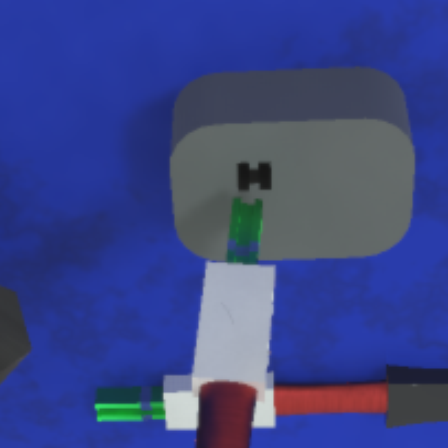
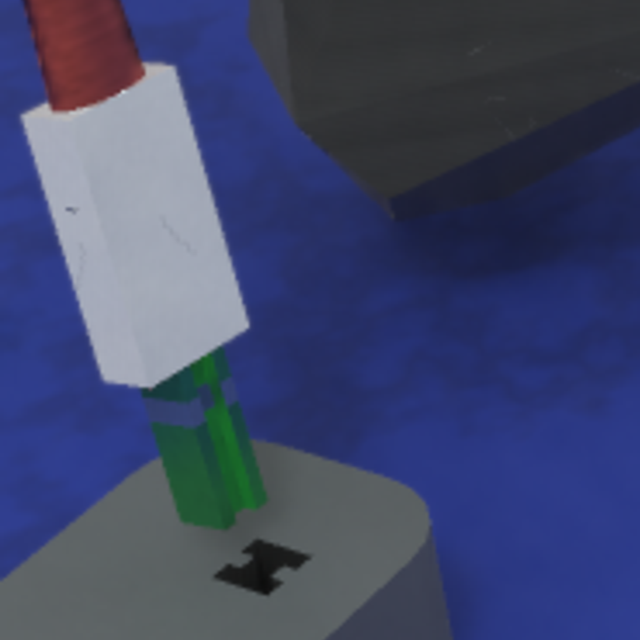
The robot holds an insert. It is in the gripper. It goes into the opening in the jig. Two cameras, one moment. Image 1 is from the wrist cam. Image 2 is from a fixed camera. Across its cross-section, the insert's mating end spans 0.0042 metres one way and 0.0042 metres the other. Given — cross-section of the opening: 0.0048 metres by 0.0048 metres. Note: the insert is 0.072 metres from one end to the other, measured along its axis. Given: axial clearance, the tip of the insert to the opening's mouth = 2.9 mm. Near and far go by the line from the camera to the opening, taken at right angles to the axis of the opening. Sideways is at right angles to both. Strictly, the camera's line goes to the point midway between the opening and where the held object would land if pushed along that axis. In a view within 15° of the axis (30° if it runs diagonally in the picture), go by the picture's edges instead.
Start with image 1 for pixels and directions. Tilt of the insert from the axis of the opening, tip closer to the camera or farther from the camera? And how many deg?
11° closer
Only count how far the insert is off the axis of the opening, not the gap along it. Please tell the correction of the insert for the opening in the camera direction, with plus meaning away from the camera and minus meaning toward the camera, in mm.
-3.4 mm
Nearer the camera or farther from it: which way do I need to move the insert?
Nearer the camera.
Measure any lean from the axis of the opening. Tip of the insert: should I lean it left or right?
Left.
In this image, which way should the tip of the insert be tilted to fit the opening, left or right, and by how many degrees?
Left, 5 degrees
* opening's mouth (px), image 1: [254, 176]
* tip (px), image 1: [247, 208]
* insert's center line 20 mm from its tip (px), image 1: [235, 319]
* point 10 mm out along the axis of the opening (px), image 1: [255, 219]
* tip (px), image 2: [225, 513]
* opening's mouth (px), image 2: [262, 567]
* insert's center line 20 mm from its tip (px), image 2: [145, 248]
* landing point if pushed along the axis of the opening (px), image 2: [232, 545]
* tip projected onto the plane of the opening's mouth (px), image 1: [247, 196]
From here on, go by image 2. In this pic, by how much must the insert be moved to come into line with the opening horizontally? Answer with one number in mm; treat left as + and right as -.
-1.6 mm
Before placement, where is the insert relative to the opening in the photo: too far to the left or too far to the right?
It's too far to the left.
